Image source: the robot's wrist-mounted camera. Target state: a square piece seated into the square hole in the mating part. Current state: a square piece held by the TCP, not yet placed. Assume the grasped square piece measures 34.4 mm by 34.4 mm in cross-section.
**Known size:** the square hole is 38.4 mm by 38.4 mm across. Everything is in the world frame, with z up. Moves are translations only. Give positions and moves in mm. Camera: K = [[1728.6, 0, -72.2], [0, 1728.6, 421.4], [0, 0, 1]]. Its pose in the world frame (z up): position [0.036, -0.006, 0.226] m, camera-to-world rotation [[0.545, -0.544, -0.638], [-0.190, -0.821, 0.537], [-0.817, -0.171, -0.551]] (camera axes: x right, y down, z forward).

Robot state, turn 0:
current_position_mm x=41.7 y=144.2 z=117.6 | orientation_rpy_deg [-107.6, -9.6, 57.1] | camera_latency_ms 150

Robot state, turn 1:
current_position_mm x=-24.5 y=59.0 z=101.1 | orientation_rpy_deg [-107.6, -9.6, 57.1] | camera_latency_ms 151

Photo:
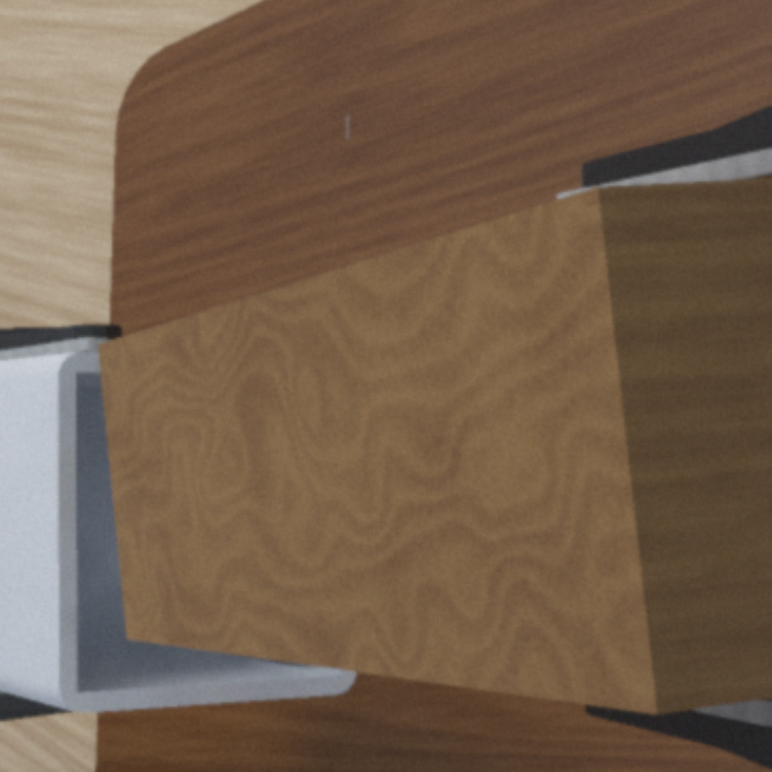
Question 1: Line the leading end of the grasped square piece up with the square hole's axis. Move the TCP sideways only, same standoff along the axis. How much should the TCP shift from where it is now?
x=-3.1 y=-5.2 z=-2.3
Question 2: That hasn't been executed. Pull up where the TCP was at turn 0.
x=41.7 y=144.2 z=117.6
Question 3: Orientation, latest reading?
[-107.6, -9.6, 57.1]
